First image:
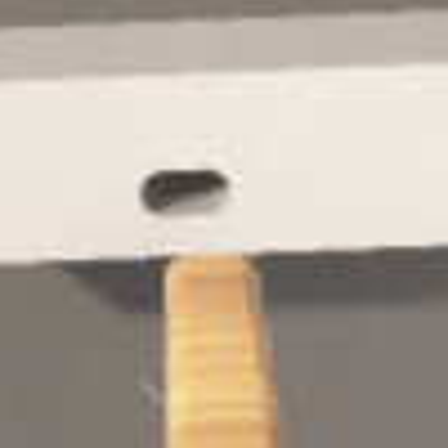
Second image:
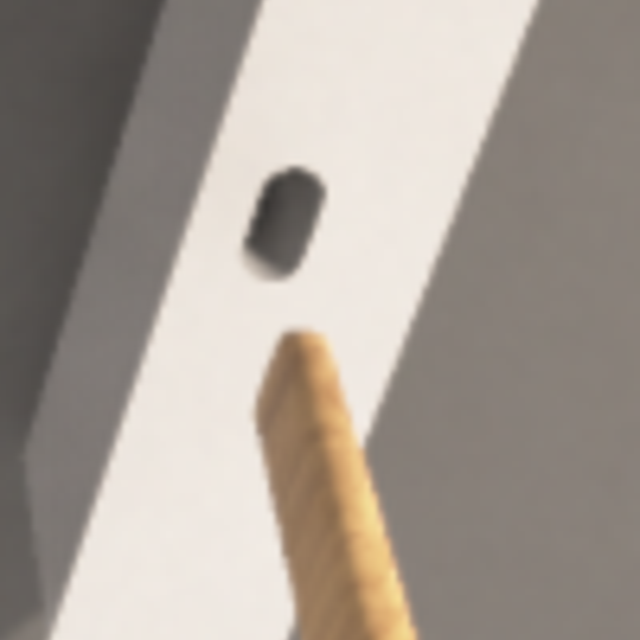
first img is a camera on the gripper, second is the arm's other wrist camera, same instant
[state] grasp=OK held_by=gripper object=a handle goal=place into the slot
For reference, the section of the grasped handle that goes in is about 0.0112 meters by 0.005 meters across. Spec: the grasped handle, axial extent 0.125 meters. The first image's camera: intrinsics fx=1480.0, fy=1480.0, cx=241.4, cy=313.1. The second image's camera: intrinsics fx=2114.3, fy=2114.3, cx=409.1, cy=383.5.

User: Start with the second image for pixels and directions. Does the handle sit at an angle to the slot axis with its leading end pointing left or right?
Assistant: Right
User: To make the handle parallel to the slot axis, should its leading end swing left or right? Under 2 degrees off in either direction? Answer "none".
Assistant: Left
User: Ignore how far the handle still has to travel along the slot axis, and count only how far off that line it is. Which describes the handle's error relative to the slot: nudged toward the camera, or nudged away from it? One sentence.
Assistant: It's nudged away from the camera.
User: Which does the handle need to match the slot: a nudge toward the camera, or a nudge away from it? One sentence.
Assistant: It needs a nudge toward the camera.
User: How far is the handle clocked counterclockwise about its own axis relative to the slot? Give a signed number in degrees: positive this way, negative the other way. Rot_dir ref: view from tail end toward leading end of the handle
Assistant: -1
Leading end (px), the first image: [210, 263]
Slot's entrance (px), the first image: [185, 193]
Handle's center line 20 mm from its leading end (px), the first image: [216, 328]
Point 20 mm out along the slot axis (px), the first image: [181, 239]
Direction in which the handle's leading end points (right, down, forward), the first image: [-0.05, -0.40, 0.91]
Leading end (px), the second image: [286, 360]
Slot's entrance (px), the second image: [282, 225]
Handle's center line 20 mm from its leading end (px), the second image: [317, 482]
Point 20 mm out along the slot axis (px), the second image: [320, 319]
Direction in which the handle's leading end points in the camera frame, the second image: [-0.18, -0.52, 0.83]
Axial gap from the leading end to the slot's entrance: 22.4 mm
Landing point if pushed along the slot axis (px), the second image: [247, 251]
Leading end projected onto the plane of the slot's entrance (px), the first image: [212, 209]
